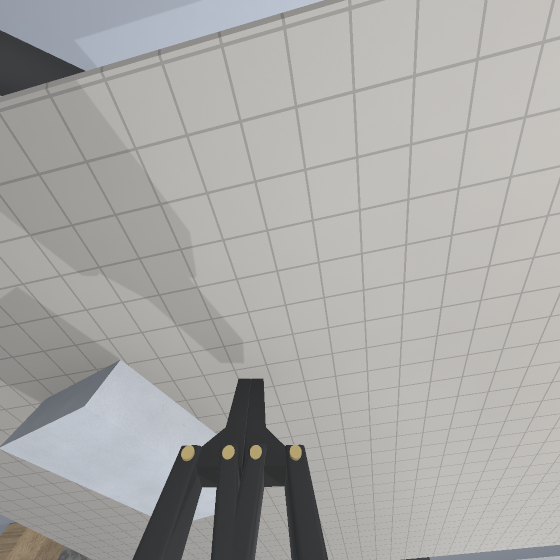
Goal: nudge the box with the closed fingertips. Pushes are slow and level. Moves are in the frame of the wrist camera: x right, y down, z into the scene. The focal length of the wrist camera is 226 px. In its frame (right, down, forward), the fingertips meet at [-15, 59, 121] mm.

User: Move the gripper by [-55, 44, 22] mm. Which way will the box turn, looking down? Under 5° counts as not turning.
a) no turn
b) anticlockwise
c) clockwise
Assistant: a
